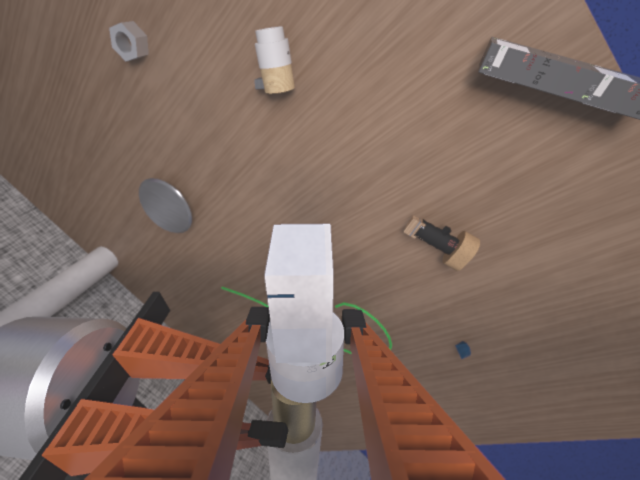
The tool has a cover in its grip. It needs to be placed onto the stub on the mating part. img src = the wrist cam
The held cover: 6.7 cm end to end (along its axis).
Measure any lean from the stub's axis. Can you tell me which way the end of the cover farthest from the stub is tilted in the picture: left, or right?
Left
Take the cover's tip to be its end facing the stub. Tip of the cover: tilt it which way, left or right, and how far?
3° to the left
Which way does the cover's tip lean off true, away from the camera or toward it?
Toward
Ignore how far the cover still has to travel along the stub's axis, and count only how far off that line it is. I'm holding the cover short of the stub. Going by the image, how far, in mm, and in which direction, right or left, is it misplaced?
5 mm, right
